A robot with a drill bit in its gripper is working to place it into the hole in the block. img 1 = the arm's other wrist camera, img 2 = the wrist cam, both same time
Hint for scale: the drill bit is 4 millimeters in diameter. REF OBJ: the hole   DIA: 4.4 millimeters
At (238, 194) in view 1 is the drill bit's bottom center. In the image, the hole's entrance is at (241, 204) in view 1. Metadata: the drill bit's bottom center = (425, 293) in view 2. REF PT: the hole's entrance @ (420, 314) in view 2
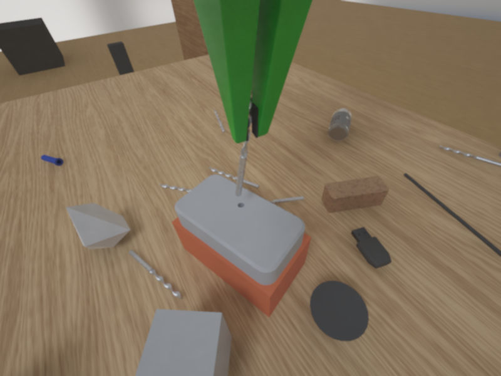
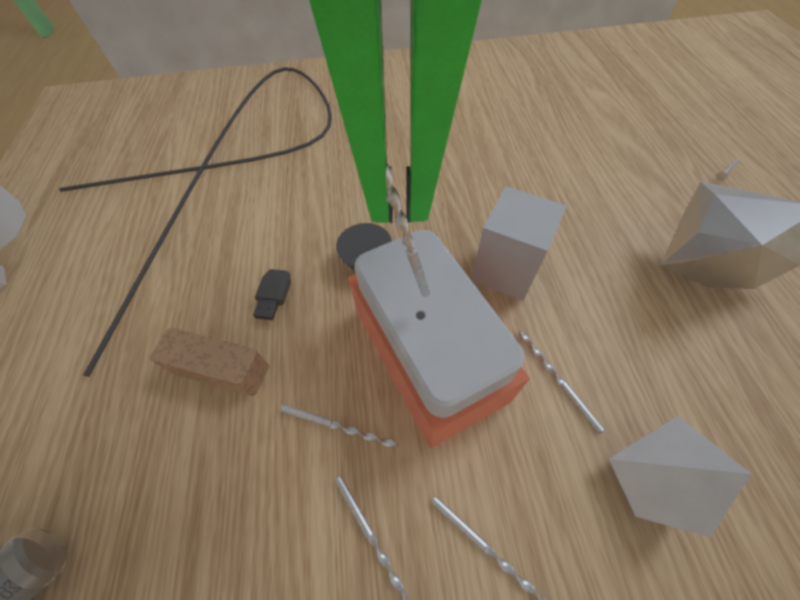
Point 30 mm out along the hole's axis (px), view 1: (237, 172)
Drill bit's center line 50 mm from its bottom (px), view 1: (248, 121)
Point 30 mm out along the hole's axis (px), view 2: (421, 276)
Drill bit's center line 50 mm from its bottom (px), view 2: (396, 209)
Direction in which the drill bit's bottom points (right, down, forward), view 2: [0.23, 0.50, 0.84]
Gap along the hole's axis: 14 mm
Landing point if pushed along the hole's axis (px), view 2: (425, 309)
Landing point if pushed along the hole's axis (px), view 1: (239, 208)
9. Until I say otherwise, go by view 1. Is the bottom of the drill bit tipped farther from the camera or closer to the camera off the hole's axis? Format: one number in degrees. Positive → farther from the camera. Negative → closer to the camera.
-3.9
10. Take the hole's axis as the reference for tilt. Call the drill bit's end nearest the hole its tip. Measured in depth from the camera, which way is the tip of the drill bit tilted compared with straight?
Toward the camera
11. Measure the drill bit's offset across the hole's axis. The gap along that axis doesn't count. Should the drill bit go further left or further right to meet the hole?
right
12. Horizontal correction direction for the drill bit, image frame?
right
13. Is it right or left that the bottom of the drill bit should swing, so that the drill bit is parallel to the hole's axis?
Right
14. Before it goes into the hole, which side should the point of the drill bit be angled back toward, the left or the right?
It should be angled back toward the right.
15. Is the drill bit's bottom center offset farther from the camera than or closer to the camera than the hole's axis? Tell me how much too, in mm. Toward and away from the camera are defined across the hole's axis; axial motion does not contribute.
Closer, 3 mm
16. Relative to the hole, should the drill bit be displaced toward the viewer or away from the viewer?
Away from the viewer
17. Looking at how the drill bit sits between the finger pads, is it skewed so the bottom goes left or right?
Left
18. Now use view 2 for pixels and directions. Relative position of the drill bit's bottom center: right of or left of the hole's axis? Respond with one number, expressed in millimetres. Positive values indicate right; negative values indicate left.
2
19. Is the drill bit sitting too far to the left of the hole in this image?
No
